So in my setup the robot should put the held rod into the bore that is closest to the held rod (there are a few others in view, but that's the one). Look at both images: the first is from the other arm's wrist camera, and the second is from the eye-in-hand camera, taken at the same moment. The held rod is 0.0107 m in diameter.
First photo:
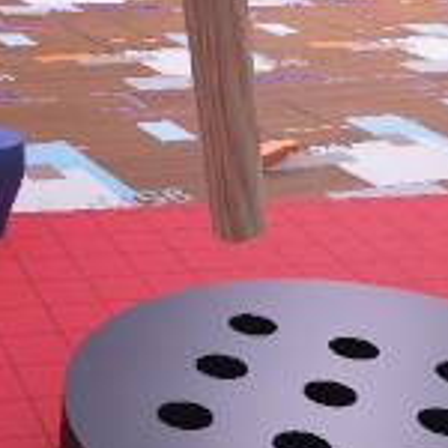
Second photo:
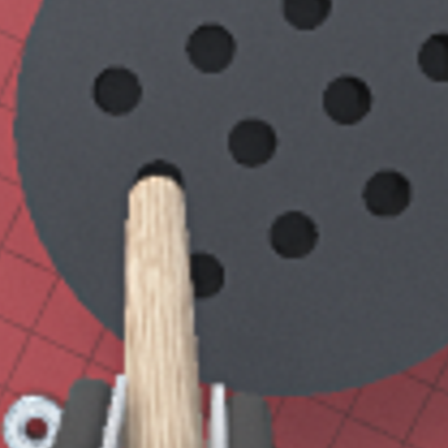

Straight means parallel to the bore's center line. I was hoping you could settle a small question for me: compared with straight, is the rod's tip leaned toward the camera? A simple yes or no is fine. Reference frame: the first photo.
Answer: No
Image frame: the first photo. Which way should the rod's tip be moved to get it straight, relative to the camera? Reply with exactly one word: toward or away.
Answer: toward
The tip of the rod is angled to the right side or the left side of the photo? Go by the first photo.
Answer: It is angled to the right side.
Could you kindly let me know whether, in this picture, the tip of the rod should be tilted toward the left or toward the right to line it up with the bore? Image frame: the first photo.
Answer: The tip should be tilted toward the left.
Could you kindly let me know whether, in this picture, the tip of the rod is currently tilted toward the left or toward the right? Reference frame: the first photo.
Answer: The tip is tilted toward the right.
